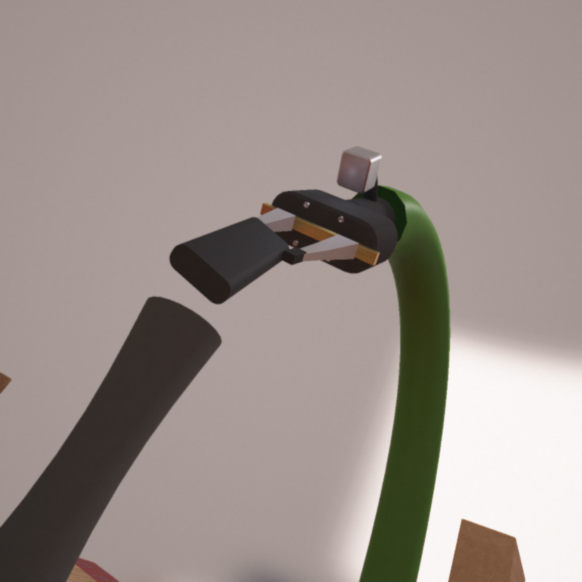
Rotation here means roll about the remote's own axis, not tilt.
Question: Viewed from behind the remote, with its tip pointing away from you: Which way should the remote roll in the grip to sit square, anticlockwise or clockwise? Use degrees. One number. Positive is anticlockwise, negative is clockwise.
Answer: -21
